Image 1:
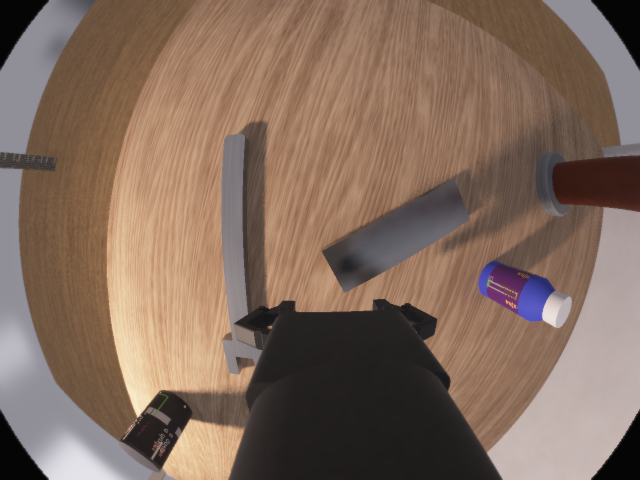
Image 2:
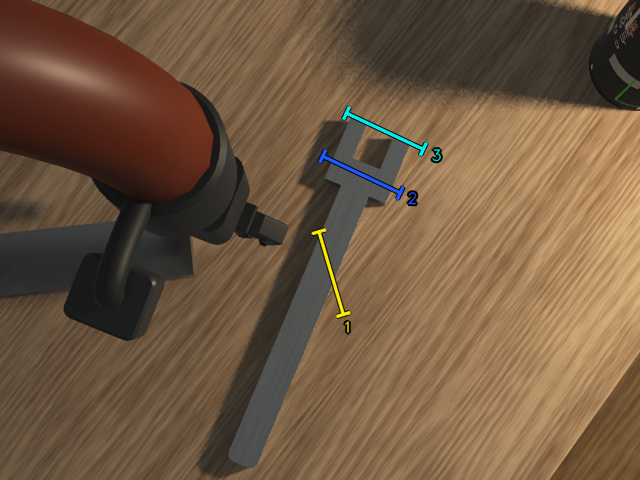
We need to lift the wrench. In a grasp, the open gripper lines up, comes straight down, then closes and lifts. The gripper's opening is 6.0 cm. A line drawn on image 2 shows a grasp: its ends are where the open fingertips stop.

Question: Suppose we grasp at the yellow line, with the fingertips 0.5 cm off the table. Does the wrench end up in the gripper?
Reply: No
